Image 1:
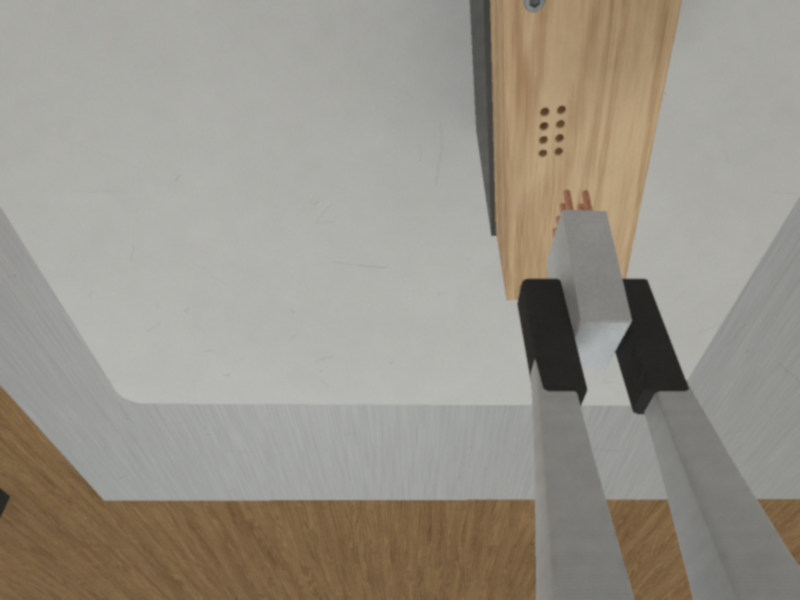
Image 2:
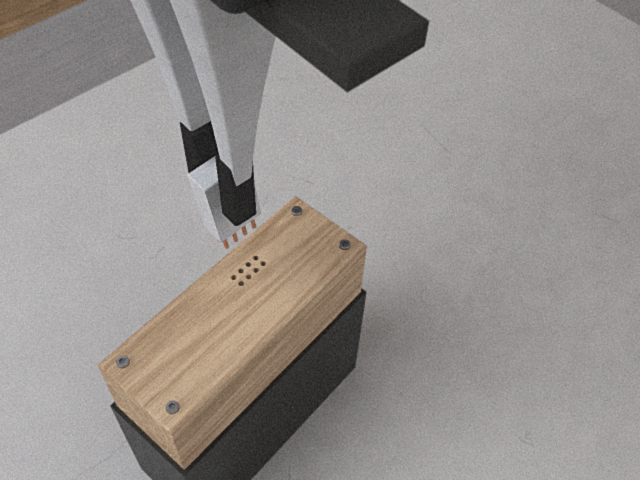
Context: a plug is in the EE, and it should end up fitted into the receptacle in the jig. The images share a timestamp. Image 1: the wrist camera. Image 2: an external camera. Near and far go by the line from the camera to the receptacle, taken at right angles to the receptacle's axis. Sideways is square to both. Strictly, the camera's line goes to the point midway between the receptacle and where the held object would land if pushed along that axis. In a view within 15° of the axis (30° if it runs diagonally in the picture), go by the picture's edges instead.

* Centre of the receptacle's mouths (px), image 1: (552, 132)
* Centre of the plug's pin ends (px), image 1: (569, 212)
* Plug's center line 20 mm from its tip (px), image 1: (584, 292)
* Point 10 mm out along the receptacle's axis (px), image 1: (559, 158)
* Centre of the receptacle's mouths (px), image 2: (248, 270)
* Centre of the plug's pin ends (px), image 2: (237, 233)
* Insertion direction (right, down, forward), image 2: [-0.03, 0.59, 0.80]
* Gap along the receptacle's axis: 23.3 mm
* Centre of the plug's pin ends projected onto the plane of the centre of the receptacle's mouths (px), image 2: (241, 276)
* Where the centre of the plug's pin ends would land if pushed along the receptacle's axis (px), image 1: (550, 145)

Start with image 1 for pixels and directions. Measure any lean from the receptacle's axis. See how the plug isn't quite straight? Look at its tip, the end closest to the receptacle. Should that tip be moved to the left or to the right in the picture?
Left

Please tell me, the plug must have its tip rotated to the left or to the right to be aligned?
To the left.

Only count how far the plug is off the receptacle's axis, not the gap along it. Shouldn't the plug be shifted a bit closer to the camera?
Yes

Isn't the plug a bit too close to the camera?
No

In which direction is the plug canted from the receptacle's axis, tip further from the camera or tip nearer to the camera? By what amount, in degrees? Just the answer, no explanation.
4° nearer

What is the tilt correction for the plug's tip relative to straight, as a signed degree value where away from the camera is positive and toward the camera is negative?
+4°

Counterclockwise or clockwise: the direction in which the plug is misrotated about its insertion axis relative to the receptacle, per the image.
clockwise

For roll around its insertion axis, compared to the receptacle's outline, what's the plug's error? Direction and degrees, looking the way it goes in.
Clockwise 8°

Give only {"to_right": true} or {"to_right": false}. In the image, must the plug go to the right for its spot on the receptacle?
{"to_right": true}

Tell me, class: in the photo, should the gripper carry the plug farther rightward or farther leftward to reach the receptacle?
It should carry it farther rightward.

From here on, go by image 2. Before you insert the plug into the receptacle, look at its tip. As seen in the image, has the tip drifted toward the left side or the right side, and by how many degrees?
The right side, 6 degrees

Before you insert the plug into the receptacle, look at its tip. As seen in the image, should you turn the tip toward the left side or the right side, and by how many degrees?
The left side, 6 degrees
